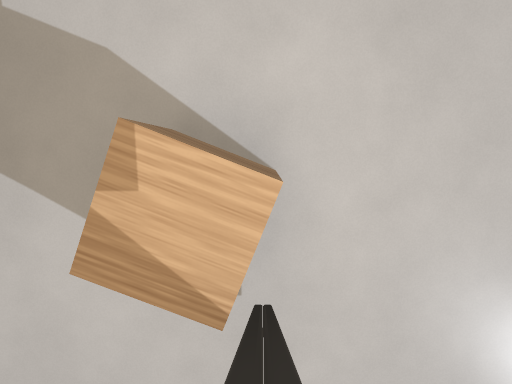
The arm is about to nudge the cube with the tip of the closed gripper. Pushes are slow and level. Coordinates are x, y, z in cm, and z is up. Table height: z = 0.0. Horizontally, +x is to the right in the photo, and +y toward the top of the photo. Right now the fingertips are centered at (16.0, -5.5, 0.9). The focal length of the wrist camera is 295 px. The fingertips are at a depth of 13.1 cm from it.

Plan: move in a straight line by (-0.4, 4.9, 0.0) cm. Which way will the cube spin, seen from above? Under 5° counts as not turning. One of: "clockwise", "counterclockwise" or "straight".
counterclockwise

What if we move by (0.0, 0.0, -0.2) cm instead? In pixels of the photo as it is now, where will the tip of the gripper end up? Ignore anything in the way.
(262, 312)

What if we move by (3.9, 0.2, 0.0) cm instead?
(350, 312)
